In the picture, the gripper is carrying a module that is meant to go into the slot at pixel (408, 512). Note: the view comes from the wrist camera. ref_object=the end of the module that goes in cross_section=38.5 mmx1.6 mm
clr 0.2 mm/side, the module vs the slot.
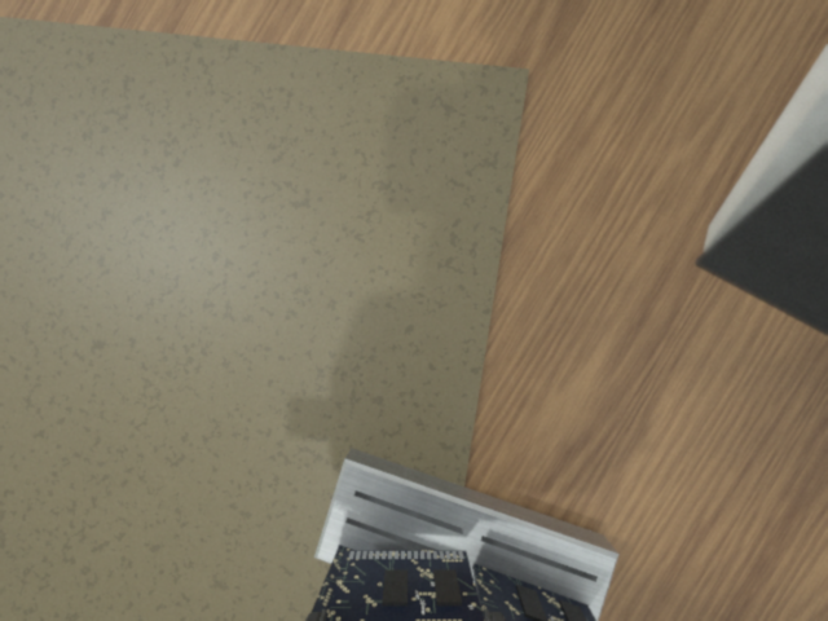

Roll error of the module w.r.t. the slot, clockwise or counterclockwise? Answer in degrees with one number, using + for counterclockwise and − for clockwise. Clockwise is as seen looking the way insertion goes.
17

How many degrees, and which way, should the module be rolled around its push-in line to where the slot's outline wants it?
17° clockwise.

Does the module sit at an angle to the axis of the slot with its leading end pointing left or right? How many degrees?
left, 4°

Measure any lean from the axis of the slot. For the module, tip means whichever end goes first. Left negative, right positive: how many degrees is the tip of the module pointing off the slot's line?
-4°

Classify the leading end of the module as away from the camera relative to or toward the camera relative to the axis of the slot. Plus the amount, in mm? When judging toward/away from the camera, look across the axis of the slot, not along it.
away, 8.5 mm

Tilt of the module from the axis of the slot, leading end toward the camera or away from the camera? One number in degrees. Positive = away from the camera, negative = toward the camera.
-1
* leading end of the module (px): (405, 552)
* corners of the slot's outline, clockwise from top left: (355, 490), (464, 528), (462, 534), (353, 495)
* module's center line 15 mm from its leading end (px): (405, 589)
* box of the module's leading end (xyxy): [345, 550, 465, 555]
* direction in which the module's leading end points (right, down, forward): [0.00, 0.00, 1.00]

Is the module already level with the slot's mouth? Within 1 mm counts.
no
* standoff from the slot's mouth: 7.9 mm
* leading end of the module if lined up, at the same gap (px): (406, 525)
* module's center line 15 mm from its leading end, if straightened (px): (401, 587)
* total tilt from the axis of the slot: 5°
